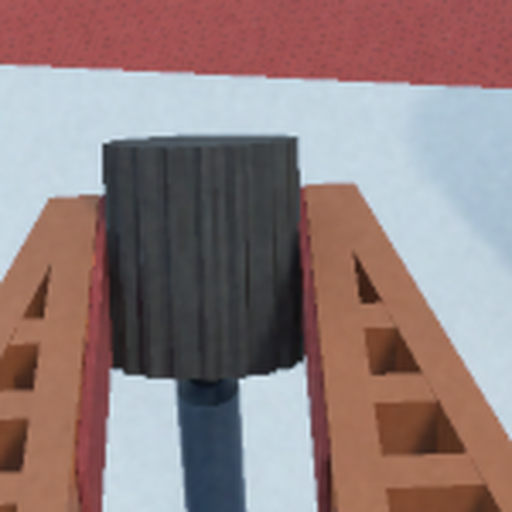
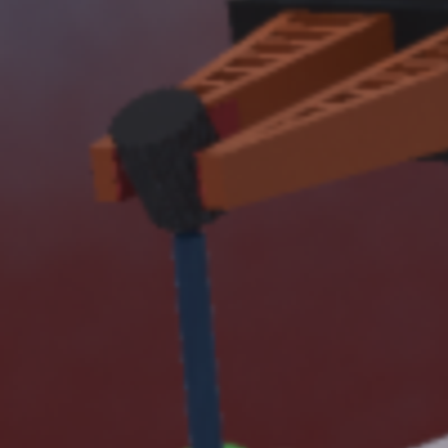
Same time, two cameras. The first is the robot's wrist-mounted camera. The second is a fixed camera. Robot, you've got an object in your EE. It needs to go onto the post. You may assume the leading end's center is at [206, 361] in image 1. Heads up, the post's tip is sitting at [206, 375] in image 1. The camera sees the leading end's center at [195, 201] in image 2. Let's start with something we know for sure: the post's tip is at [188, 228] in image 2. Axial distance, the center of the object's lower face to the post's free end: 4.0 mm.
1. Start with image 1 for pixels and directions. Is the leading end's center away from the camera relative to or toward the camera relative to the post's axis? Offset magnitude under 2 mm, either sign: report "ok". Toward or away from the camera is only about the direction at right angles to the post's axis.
Toward
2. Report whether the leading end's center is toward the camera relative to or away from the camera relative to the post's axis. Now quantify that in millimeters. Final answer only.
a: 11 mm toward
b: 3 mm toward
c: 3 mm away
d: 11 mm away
b
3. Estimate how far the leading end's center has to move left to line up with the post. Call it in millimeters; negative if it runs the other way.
0
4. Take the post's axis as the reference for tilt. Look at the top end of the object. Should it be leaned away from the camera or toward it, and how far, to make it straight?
Toward the camera, 28 degrees
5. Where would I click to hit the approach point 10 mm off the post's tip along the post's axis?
[200, 282]
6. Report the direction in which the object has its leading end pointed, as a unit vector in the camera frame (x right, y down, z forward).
[0.03, 0.99, 0.14]
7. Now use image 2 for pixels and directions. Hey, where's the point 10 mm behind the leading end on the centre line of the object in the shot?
[173, 155]
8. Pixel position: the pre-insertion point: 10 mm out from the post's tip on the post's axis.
[183, 170]
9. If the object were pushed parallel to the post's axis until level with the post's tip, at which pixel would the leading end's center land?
[197, 224]
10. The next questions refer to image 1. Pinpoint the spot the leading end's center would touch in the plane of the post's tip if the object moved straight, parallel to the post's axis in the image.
[209, 398]
